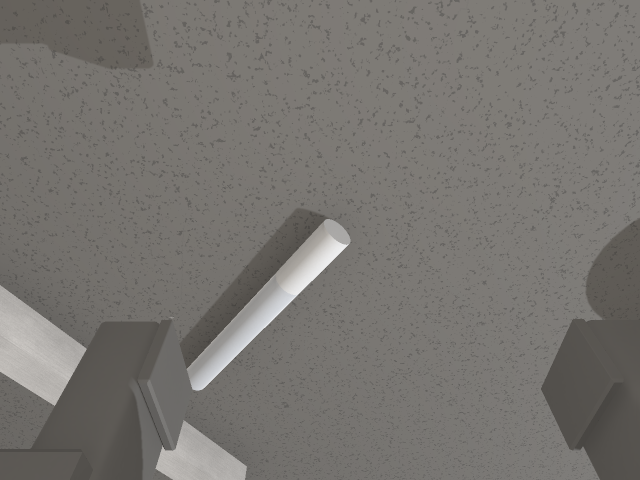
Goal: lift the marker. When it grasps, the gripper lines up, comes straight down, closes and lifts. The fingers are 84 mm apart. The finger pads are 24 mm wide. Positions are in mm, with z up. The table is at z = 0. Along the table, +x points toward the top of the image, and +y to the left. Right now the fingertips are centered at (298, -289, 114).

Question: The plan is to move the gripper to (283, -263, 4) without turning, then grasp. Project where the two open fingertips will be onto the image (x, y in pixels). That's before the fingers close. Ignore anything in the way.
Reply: (195, 184) and (381, 183)

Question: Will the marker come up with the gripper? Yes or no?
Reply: No
